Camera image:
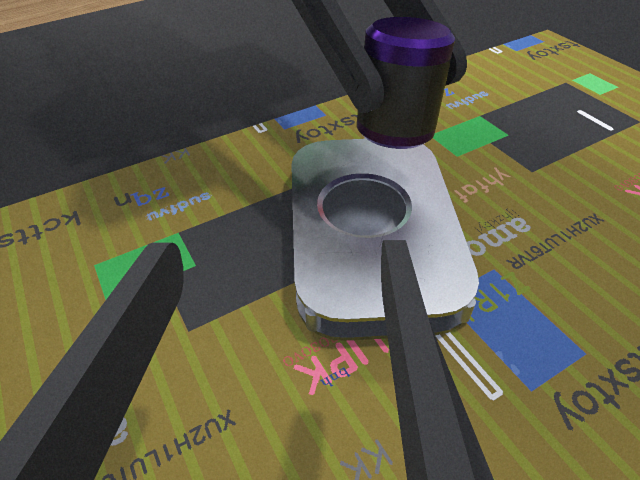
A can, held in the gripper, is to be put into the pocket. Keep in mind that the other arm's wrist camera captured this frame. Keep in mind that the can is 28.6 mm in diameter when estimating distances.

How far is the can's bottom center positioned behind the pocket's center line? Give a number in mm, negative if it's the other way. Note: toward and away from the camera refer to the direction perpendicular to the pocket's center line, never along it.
+15.3
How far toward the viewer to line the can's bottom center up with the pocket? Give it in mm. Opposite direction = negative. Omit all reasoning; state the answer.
+15.3
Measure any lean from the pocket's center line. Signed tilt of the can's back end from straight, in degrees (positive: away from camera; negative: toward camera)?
+8°
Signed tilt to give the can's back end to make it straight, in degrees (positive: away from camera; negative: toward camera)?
-8°
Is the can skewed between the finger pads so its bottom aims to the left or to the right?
left
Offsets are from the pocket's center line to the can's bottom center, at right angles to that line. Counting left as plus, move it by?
8.6 mm
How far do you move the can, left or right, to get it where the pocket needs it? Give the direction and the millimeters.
8.6 mm left
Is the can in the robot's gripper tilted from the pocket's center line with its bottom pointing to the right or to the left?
left
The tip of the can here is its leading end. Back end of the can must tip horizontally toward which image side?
Left
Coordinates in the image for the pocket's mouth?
[364, 203]
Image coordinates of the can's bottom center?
[394, 132]
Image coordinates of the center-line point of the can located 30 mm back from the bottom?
[407, 49]
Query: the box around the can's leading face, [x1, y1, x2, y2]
[361, 118, 427, 148]
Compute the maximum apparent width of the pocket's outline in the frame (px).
84 px
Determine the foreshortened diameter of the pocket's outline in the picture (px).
57 px
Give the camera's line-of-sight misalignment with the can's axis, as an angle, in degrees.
64 deg
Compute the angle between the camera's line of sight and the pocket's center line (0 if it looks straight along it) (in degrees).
47 deg
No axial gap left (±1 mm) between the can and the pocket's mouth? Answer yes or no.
no
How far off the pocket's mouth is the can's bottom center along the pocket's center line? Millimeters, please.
22.4 mm
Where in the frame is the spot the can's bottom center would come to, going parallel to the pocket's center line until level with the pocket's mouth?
[388, 179]
